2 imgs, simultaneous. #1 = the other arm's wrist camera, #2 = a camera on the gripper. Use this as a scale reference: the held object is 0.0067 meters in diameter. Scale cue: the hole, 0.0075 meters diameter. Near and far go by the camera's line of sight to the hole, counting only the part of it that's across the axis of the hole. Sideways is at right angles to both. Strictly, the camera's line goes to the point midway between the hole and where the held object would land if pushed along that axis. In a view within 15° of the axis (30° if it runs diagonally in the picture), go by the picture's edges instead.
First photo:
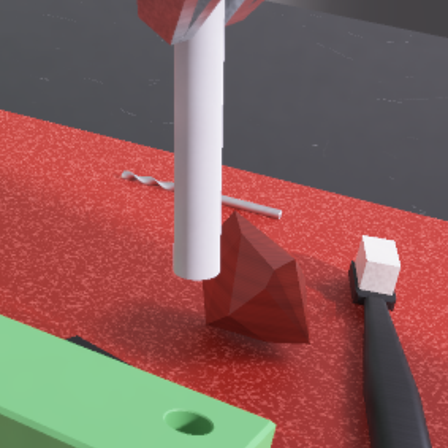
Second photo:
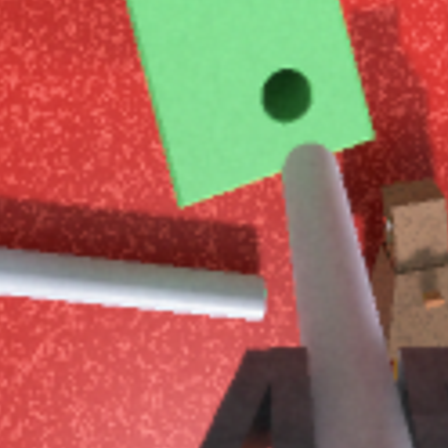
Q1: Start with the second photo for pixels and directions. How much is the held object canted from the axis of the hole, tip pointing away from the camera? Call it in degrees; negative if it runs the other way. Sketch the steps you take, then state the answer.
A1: Tip at (310, 173)
30 mm back along its center line: (339, 328)
If it were straight, that would be at (393, 371)
The difference has a component of 59.8 px toward the camera
At about 12.07 px/mm, that's 59.8 / 12.07 = 5.0 mm
Its back end leans asin(5.0 / 30) = 10° that way, so its tip points away from the camera
Answer: 10
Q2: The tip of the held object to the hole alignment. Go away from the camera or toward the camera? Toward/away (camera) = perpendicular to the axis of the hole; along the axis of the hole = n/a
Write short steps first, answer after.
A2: The second photo: tip at (310, 173), hole at (286, 95)
The first photo: tip at (196, 270), hole at (188, 421)
Let g be the gap along the axis, d the offset away from the second photo's camera, and s the offset to the right in the second photo
s ≈ -1.1 mm
In the second photo it looks 8.4 mm out along the axis: 0.45 g + 0.89 d + 0.01 s = 8.4
In the first photo it looks 22.5 mm out along the axis: 0.88 g - 0.07 d + 0.48 s = 22.5
Solving: g = 25.9 mm, d = -3.6 mm
Answer: away
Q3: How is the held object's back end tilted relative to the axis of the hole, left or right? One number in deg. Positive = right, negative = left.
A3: -5
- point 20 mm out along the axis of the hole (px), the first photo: (214, 310)
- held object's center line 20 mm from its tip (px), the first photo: (197, 145)
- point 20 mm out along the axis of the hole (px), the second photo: (319, 169)
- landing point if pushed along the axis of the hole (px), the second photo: (269, 76)
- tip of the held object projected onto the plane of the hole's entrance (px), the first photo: (164, 417)
